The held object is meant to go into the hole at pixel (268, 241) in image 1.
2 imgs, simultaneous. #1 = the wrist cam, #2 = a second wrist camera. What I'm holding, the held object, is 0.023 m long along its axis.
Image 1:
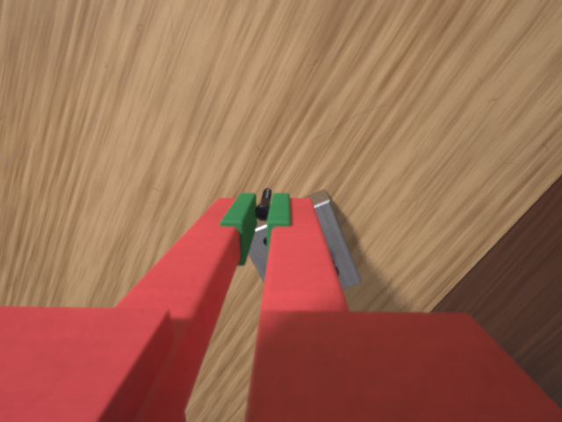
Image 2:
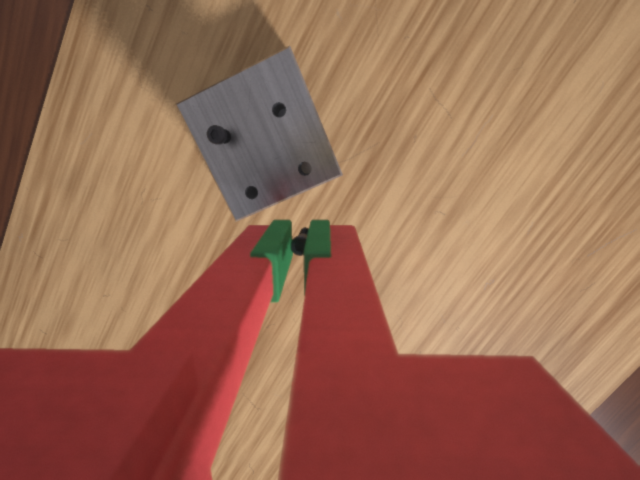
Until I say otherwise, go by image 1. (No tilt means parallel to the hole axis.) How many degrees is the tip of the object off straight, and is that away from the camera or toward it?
3°, toward the camera

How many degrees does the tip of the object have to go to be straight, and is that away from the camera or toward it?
3°, away from the camera

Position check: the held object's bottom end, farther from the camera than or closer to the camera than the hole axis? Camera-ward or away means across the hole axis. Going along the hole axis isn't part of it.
closer

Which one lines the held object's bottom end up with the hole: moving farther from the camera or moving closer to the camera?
farther
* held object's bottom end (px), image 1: (267, 192)
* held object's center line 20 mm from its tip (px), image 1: (263, 210)
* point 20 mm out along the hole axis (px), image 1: (265, 264)
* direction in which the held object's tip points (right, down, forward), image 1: [0.02, -0.37, 0.93]
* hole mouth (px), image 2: (304, 168)
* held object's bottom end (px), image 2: (305, 231)
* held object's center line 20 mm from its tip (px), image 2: (300, 244)
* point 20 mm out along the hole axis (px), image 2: (299, 171)
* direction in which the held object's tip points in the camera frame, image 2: [0.04, -0.20, 0.98]
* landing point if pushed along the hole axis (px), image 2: (305, 231)
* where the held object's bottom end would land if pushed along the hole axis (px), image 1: (267, 192)

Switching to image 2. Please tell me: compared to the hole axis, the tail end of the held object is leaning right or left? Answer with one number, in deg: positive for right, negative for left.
0
